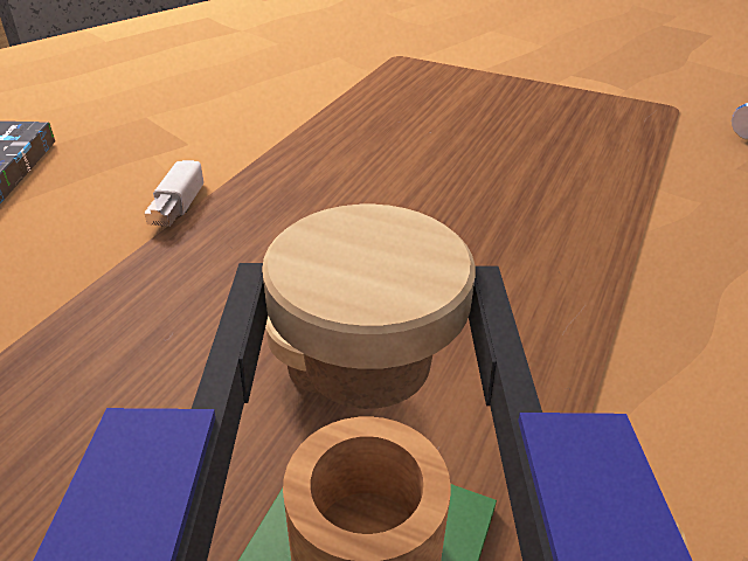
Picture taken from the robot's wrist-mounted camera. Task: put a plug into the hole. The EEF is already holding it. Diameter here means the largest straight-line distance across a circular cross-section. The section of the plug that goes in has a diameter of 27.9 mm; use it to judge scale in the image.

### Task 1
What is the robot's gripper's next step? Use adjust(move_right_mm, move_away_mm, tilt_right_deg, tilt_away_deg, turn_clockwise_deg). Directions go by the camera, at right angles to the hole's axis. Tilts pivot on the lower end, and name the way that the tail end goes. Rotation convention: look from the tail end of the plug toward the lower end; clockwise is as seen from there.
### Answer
adjust(0.1, 0.0, 0, 0, 0)

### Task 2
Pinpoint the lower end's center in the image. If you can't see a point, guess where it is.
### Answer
(367, 360)

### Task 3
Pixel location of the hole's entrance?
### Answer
(366, 481)

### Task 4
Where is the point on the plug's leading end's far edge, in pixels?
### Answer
(368, 319)

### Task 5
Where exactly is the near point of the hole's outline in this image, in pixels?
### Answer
(366, 534)

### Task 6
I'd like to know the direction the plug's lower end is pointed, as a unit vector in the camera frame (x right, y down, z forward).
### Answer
[-0.01, 0.78, 0.62]

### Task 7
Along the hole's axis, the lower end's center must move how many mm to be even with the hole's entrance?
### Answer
43 mm

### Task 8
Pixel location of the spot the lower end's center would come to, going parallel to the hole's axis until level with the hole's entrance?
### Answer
(366, 481)
